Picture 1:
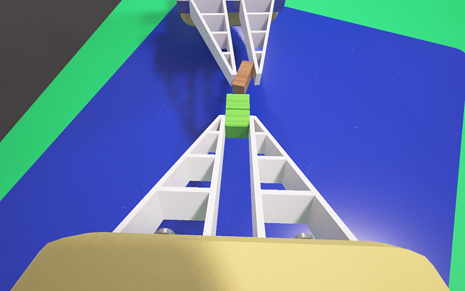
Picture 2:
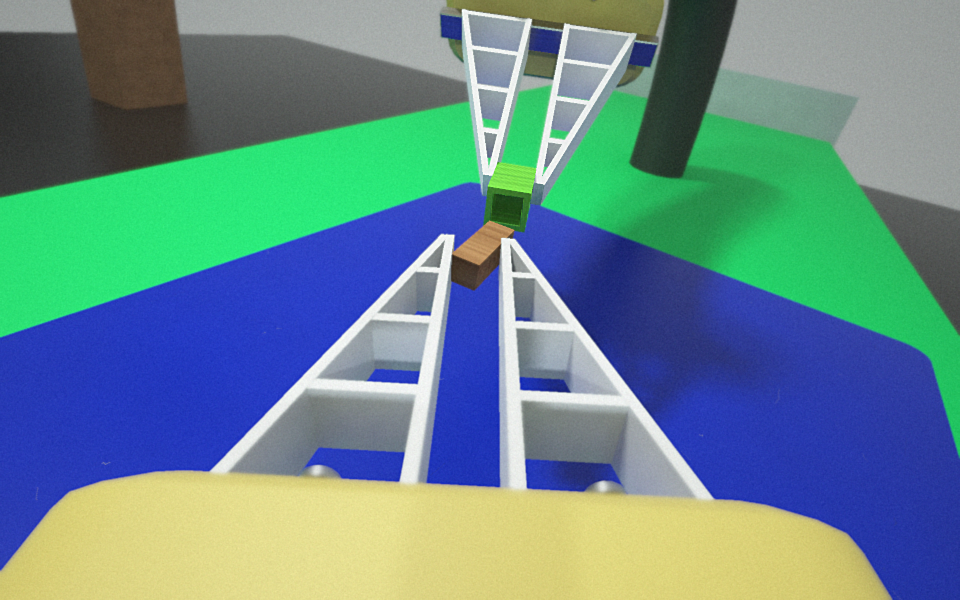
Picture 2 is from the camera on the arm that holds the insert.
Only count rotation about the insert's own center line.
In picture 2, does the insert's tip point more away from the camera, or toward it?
Away
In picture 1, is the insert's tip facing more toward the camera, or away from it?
Toward
